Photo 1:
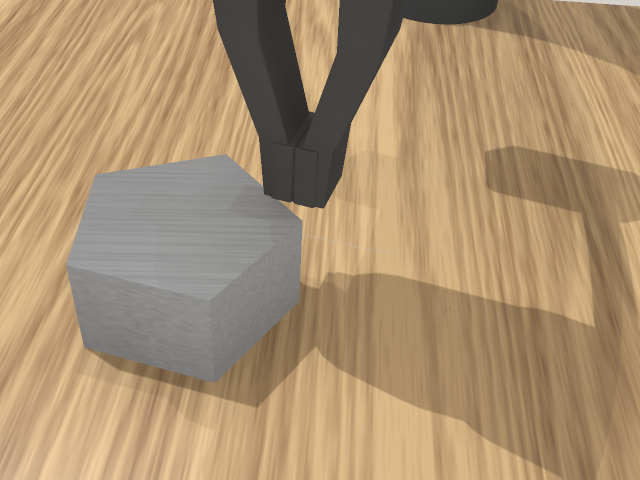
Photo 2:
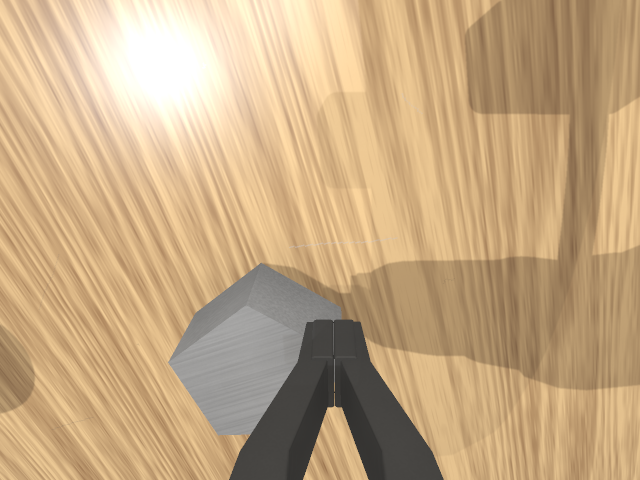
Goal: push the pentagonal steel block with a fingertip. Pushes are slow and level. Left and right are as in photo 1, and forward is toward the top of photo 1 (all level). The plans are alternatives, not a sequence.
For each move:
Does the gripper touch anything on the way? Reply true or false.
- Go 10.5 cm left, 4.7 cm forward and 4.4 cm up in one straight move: false
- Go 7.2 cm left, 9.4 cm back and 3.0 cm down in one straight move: true
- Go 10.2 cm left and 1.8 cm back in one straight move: false
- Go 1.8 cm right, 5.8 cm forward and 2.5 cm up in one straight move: false
